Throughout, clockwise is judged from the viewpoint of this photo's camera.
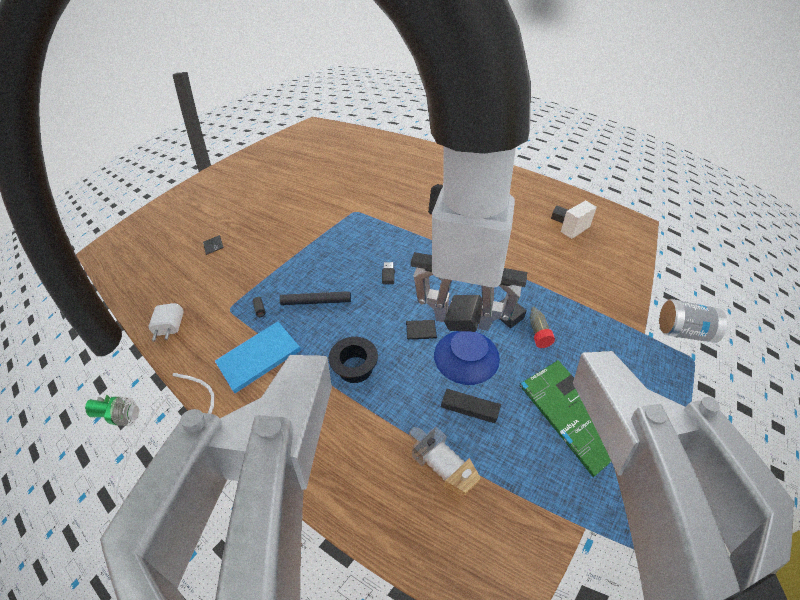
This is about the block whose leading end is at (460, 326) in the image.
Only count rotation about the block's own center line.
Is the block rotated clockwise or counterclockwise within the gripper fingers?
counterclockwise
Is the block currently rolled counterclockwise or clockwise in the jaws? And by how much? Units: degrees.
counterclockwise, 20.9°
